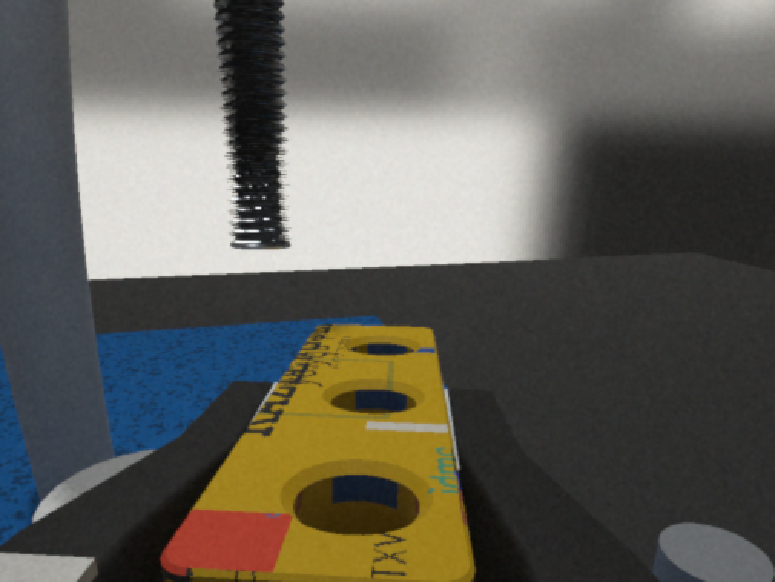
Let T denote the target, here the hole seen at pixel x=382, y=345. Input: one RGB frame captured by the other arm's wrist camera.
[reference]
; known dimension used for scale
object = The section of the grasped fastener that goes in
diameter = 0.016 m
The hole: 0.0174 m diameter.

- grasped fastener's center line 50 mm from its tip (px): (249, 17)
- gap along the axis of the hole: 24.7 mm

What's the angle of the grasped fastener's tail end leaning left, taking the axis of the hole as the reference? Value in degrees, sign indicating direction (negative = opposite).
0.0
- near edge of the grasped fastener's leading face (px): (257, 249)
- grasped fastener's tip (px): (260, 247)
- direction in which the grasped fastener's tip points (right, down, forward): [-0.01, 0.94, 0.35]
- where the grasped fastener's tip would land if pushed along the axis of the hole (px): (265, 341)

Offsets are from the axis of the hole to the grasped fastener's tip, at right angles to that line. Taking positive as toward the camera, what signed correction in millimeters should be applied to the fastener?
+4.6 mm

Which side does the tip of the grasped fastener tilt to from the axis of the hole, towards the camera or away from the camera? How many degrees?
0.0°
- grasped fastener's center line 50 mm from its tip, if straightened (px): (249, 17)
